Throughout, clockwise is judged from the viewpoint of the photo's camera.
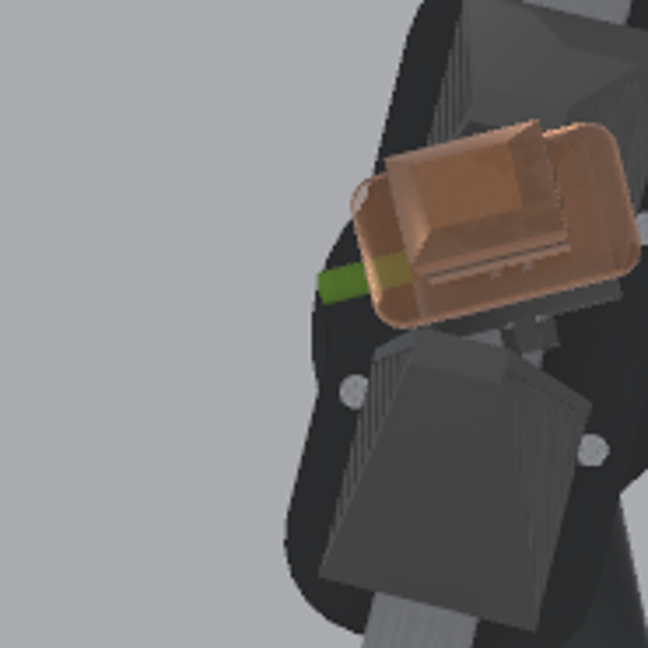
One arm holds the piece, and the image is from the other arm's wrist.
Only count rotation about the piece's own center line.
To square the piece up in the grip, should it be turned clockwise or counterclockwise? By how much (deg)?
27° clockwise
